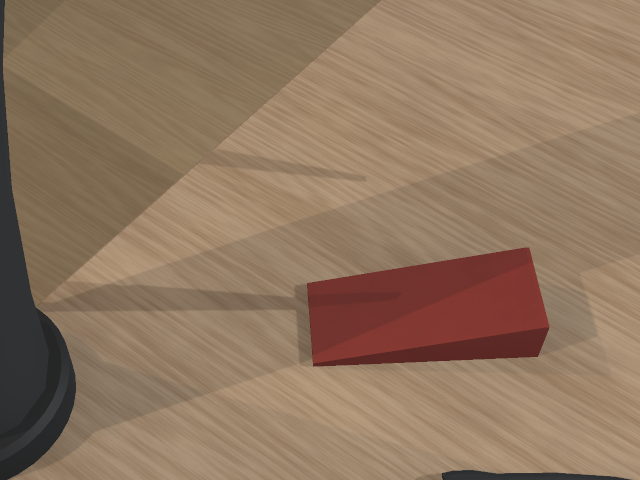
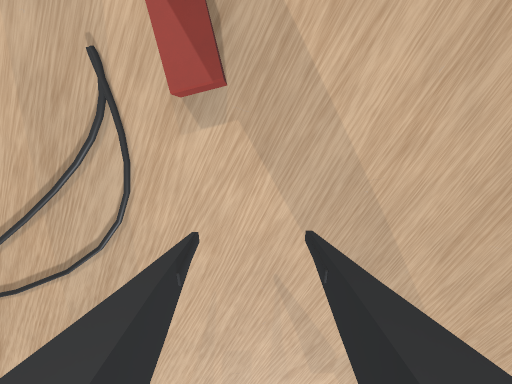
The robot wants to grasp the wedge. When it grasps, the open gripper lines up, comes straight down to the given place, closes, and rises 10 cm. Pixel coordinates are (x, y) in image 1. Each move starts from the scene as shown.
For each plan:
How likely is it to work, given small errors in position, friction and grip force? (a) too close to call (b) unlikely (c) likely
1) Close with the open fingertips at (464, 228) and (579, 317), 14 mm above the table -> b
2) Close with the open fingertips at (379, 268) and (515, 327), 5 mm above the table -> b
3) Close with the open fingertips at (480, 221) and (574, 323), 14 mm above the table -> b
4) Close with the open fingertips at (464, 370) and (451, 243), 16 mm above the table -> c
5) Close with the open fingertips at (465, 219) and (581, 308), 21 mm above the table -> b
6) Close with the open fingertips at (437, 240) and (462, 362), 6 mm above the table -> c
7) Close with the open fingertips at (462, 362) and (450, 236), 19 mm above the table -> a
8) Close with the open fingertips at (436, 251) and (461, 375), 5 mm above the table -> c
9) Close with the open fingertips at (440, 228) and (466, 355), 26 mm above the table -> b
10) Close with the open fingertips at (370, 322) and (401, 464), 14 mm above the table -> b
